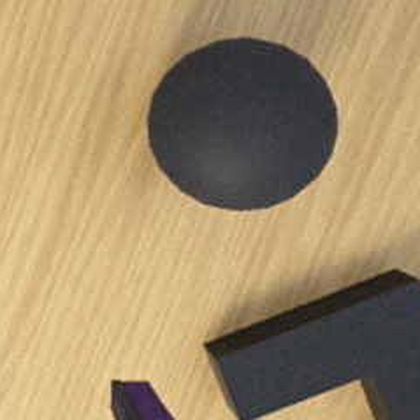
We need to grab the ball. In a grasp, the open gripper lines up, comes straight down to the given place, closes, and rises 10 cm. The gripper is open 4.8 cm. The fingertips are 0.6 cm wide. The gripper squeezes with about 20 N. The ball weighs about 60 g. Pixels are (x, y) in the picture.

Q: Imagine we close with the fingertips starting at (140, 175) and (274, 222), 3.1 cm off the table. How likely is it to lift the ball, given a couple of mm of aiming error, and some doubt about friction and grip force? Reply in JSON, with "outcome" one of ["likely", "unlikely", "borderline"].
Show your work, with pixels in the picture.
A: Way in: clear.
The fingers overlap it by 1.4 cm from their tips.
They only catch its edge, so the first finger pushes it aside.
Answer: {"outcome": "unlikely"}
